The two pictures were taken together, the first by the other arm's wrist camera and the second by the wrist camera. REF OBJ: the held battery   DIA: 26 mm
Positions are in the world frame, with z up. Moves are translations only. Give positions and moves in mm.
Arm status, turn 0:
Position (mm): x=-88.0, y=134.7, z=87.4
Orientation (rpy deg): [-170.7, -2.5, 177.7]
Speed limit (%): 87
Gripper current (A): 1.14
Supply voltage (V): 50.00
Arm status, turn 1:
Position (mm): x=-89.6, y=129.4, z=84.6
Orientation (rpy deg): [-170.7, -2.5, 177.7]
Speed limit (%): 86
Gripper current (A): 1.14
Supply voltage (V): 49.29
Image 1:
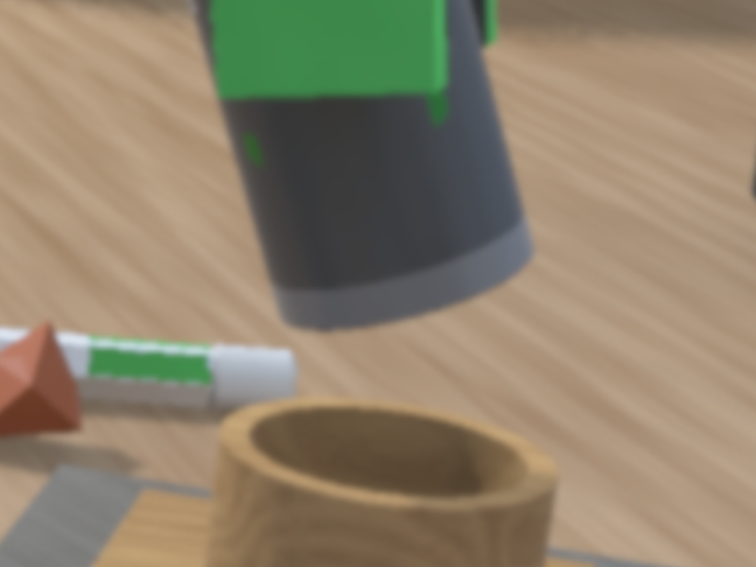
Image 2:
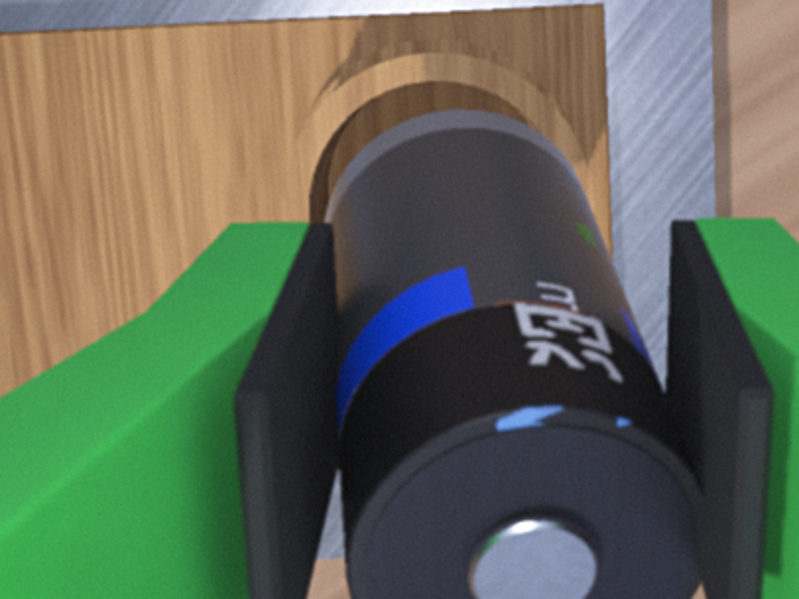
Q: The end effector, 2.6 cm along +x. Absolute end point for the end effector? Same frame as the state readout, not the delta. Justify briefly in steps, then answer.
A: Now at x=-89.6, y=129.4, z=84.6
Move by x=26.0, y=0.0, z=0.0
x: -89.6 + 26.0 = -63.6
y: 129.4 + 0.0 = 129.4
z: 84.6 + 0.0 = 84.6
Answer: x=-63.6, y=129.4, z=84.6
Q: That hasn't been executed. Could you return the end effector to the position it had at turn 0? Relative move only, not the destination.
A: x=1.6, y=5.3, z=2.8
